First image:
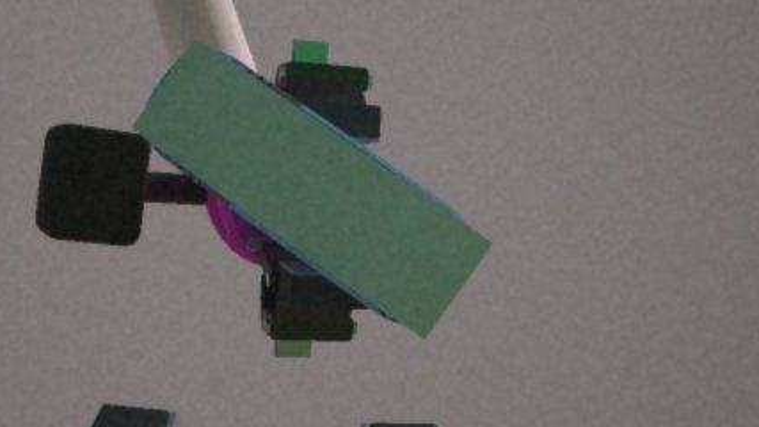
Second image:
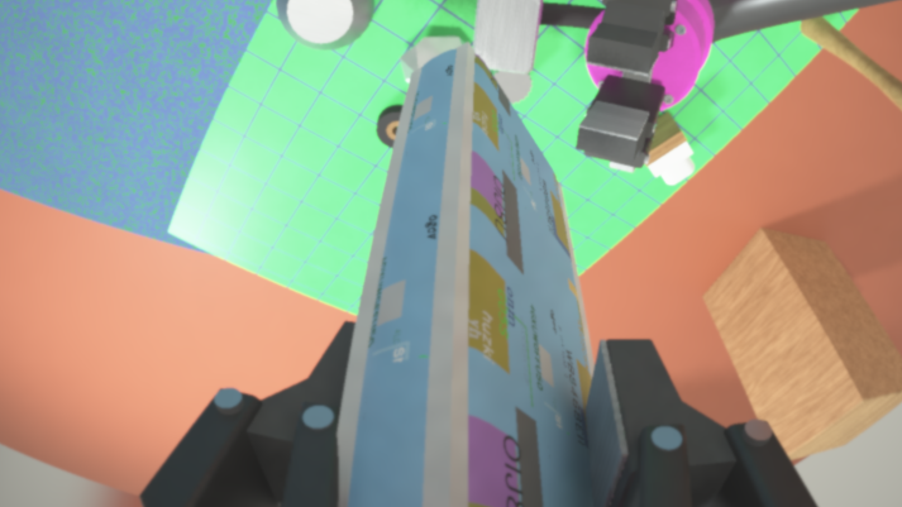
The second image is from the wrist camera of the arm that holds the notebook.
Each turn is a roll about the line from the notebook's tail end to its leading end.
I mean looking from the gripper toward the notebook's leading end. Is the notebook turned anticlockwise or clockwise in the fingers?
anticlockwise
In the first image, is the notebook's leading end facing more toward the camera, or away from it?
toward
